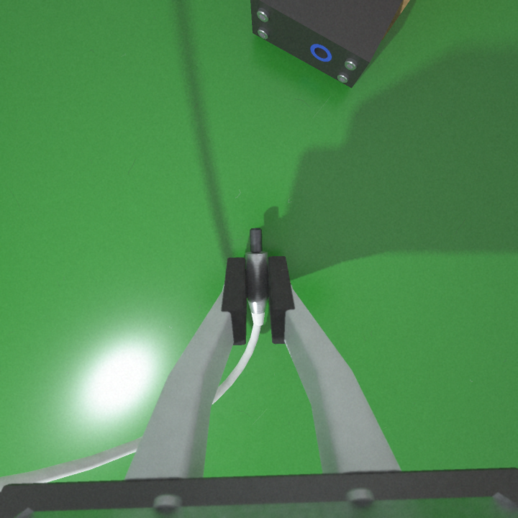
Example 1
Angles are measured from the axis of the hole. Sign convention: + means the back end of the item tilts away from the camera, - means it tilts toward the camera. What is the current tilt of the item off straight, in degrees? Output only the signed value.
-2
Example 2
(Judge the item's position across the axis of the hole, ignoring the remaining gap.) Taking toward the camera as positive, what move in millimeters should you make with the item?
4 mm
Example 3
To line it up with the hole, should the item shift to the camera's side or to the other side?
the camera's side
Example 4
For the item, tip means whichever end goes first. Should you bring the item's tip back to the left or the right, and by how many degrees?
The right, 29°
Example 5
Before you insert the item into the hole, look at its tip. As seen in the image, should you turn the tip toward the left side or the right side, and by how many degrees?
The right side, 29 degrees
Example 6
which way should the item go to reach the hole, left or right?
left
